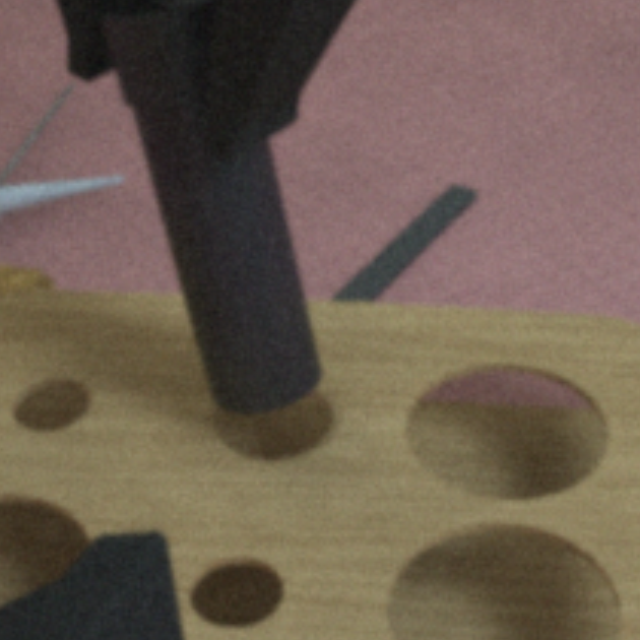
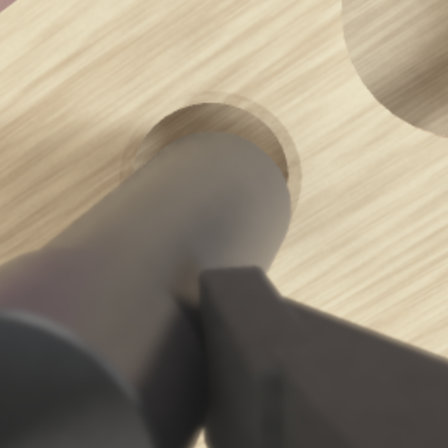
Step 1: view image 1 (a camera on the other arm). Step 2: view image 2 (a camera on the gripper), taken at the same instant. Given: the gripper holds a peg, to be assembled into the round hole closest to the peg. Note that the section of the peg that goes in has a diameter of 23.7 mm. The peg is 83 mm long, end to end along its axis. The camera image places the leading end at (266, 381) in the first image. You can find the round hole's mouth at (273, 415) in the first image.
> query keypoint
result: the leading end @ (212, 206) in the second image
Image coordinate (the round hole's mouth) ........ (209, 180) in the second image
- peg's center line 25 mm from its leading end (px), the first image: (239, 275)
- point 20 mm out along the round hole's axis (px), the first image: (268, 341)
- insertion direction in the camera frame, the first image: [-0.05, 0.74, 0.67]
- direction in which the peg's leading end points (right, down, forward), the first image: [0.13, 0.81, 0.57]
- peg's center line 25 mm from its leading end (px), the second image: (174, 253)
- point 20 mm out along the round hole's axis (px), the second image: (211, 211)
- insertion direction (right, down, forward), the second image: [0.17, -0.27, 0.95]
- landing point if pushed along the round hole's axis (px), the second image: (211, 190)
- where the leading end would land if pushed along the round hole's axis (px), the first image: (269, 420)
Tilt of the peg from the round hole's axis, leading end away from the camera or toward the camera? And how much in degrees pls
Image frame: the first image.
toward, 8.7 degrees
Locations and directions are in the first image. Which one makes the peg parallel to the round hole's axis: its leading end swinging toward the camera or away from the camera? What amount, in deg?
away, 8.7 degrees
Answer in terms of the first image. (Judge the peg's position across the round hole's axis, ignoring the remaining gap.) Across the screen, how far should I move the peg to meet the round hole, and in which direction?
0.9 mm to the right
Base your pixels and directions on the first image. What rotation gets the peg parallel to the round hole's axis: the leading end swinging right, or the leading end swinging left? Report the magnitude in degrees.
left, 9.1 degrees
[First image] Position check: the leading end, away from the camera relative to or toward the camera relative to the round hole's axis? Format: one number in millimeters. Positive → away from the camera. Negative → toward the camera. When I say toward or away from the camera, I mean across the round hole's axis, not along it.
-1.5
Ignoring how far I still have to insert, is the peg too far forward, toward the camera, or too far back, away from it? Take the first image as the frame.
It's too far forward.
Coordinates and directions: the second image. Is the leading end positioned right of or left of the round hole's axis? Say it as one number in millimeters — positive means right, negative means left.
0.5
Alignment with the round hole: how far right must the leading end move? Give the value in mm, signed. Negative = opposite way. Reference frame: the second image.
-0.5
